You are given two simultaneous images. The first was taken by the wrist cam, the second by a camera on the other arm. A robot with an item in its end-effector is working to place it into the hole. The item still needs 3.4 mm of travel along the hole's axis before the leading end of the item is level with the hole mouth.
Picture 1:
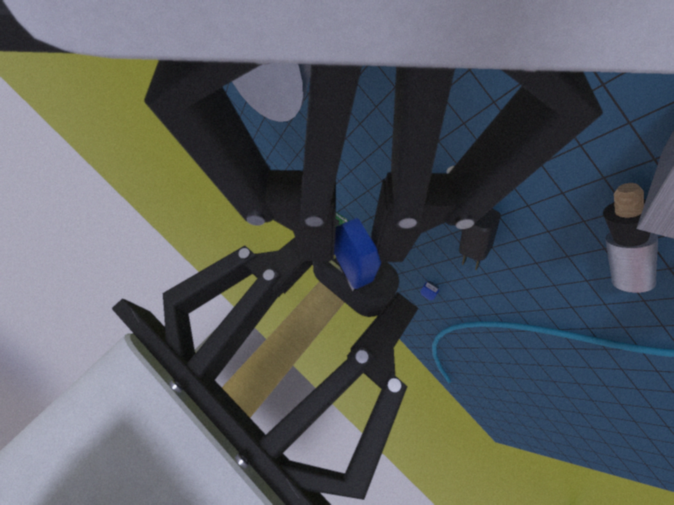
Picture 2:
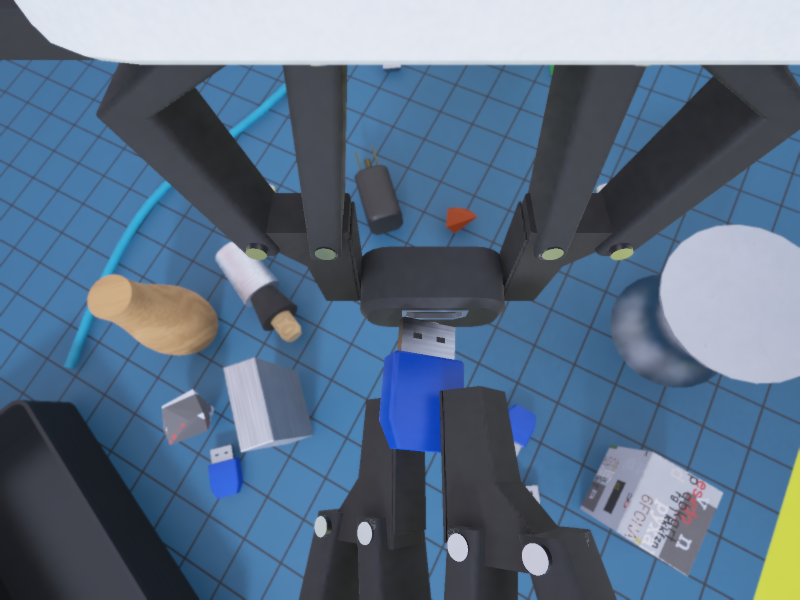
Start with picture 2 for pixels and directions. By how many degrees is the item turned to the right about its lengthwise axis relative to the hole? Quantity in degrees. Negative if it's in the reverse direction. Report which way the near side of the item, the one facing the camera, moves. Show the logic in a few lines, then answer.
Across its tip, its midline runs from (400, 318) to (451, 328)
Matched to the hole, that would run from (398, 321) to (454, 325)
So it's rolled about 22° to the right
So: 22
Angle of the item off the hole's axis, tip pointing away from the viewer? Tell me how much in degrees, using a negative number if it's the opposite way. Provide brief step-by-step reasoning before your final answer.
If it were straight, the item would be seen about 73° from end-on
It's seen about 72° from end-on
Its rear end leans 73 - 72 = 1° toward the viewer, so its tip points away from the viewer
So: 1
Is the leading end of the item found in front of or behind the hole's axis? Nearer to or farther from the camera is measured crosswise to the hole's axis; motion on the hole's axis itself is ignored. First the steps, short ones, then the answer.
Picture 2: tip at (426, 323), hole at (434, 314)
Picture 1: tip at (349, 273), hole at (350, 267)
Let g be the gap along the axis, d the offset away from picture 2's camera, and s the offset to the right in picture 2
s ≈ -2.1 mm
In picture 2 it looks 2.1 mm out along the axis: 0.95 g + 0.31 d = 2.1
In picture 1 it looks -2.2 mm out along the axis: 0.44 g + 0.78 d + 0.44 s = -2.2
Solving: g = 3.4 mm, d = -3.5 mm
So: In front
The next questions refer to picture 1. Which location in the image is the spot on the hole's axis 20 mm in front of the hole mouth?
(353, 242)
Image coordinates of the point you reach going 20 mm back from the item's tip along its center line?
(355, 250)
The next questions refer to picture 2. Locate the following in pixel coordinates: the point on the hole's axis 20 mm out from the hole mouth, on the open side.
(436, 392)
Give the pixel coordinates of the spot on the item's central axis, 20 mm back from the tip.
(421, 405)
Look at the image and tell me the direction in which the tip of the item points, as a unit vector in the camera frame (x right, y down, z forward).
[0.07, -0.93, 0.36]
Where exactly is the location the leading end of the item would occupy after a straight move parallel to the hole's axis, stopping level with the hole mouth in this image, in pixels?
(425, 310)
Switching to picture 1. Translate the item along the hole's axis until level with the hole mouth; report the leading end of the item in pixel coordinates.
(349, 277)
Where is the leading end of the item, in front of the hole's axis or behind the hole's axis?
In front
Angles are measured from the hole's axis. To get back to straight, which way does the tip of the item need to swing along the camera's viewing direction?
Toward the camera
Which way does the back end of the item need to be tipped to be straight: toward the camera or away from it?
The back end needs to be tipped away from the camera.
